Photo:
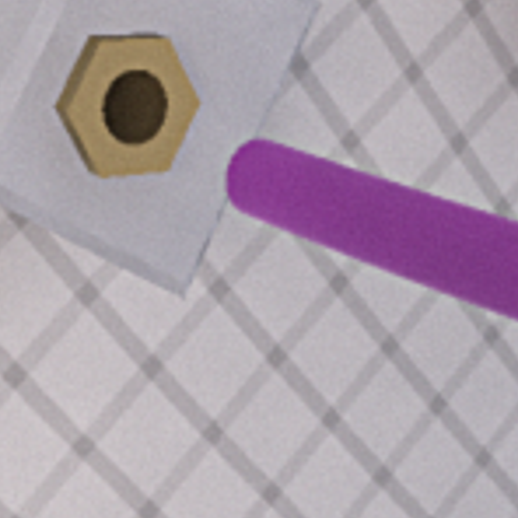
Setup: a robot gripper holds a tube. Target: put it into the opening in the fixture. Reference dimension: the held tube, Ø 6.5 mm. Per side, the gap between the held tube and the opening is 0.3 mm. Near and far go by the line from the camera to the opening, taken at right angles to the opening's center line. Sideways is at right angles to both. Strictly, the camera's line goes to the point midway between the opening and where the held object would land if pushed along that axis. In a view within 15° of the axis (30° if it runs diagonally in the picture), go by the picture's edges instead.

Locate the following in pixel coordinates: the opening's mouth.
[135, 107]
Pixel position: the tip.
[258, 177]
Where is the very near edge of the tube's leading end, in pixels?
[227, 166]
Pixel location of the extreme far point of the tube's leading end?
[288, 188]
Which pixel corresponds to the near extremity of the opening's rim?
[104, 95]
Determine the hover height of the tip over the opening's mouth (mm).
24.3 mm
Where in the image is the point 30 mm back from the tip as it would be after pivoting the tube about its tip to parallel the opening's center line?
[496, 263]
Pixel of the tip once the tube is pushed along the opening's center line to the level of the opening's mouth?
[121, 123]
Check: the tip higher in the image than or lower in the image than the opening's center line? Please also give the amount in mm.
lower, 1.9 mm
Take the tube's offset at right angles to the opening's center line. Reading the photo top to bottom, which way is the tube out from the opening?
Toward the bottom
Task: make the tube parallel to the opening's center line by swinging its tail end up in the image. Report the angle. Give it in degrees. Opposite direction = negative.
0
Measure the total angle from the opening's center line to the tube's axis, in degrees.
0 deg
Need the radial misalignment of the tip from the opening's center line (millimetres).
2.1 mm
